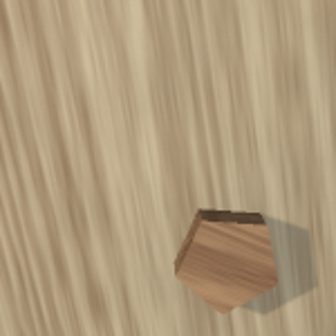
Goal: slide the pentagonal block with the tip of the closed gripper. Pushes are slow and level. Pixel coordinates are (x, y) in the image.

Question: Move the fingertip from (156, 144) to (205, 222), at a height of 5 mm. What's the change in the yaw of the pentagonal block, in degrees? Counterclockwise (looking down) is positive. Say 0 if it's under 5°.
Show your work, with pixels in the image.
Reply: In the image, it goes mostly down.
The center of mass is at (226, 258). Projected to the push's height, it's at (225, 254).
The push's line passes through the center of mass.
Pushing down, through the center of mass, slides it with almost no turn.
Answer: 0
